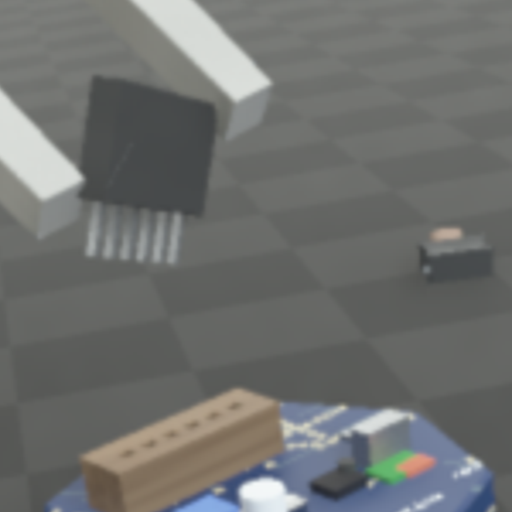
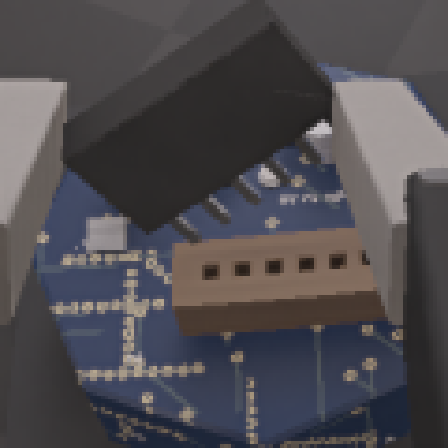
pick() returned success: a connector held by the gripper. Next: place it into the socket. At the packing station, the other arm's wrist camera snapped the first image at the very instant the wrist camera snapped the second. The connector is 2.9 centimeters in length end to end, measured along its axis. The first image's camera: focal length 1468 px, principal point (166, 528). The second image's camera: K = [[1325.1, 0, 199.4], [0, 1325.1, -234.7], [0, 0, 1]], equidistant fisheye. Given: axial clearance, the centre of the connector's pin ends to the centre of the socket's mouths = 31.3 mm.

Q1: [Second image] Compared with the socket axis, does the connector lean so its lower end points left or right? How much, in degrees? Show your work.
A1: Lower end at (271, 190)
20 mm back along its center line: (198, 117)
If it were straight, that would be at (255, 103)
The difference has a component of 59.1 px left
At about 7.92 px/mm, that's 59.1 / 7.92 = 7.5 mm
Its top leans asin(7.5 / 20) = 22° that way, so its lower end points right
Answer: 22° right
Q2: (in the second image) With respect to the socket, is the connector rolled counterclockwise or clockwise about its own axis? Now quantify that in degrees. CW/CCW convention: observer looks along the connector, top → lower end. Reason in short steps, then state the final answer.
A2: Across its lower end, its midline runs from (191, 241) to (353, 136)
Matched to the socket, that would run from (187, 216) to (360, 160)
So it's rolled about 19° counterclockwise
Answer: 19° counterclockwise
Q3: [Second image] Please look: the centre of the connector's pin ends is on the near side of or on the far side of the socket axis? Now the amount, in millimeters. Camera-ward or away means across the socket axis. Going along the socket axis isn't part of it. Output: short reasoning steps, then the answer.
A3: The second image: lower end at (271, 190), socket at (290, 265)
The first image: lower end at (134, 260), socket at (181, 429)
Let g be the gap along the axis, d the offset away from the second image's camera, and s the offset to the right in the second image
s ≈ -0.6 mm
In the second image it looks 10.7 mm out along the axis: 0.51 g + 0.86 d = 10.7
In the first image it looks 30.9 mm out along the axis: 0.92 g - 0.29 d - 0.26 s = 30.9
Solving: g = 31.5 mm, d = -6.2 mm
Answer: 6.2 mm to the near side
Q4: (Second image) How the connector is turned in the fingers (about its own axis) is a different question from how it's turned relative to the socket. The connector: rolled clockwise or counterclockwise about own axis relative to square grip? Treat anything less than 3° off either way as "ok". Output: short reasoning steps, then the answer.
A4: Across its lower end, its midline runs from (191, 241) to (353, 136)
Square in the fingers, that would run from (187, 216) to (360, 161)
So it's rolled about 19° counterclockwise
Answer: Counterclockwise
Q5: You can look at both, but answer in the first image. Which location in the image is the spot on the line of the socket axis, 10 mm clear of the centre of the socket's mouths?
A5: (173, 378)
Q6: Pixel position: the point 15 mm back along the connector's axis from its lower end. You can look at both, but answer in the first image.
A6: (146, 174)
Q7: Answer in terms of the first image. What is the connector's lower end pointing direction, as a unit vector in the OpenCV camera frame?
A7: [-0.15, 0.96, 0.22]
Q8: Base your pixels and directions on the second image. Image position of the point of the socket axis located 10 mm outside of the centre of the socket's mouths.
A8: (284, 232)
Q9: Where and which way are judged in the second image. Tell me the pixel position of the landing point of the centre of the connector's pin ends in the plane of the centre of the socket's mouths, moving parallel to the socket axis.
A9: (292, 299)
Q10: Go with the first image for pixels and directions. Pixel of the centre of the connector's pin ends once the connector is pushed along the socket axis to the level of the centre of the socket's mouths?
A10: (159, 421)
